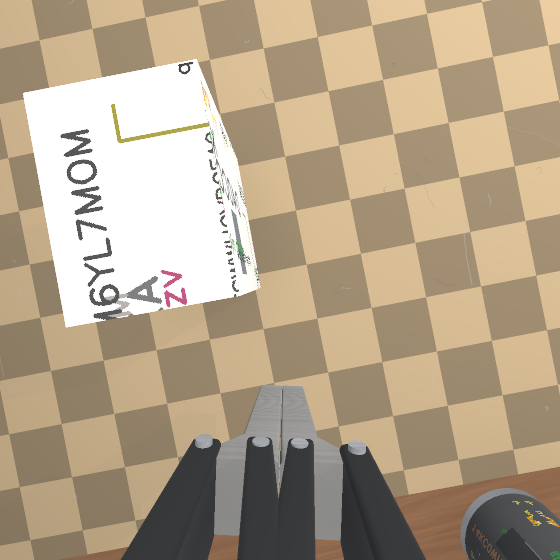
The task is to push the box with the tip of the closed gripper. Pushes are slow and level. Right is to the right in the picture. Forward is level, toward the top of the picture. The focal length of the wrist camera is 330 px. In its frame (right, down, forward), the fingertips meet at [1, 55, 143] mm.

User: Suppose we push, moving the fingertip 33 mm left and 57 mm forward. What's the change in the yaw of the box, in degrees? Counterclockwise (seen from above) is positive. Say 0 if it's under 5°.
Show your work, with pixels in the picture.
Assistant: The push goes from [281, 408] to [206, 276].
In the picture, it goes mostly up.
The center of mass is at [176, 219]. Projected to the push's height, it's at [172, 216].
The push's line passes through the center of mass.
Pushing up, through the center of mass, slides it with almost no turn.
Answer: 0

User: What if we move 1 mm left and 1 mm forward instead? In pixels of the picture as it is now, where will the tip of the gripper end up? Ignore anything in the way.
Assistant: [278, 405]

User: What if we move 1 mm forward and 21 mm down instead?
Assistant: [281, 389]

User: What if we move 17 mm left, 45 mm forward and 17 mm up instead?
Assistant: [236, 308]

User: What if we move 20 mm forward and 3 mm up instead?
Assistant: [281, 363]

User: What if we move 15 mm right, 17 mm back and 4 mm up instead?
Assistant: [317, 452]
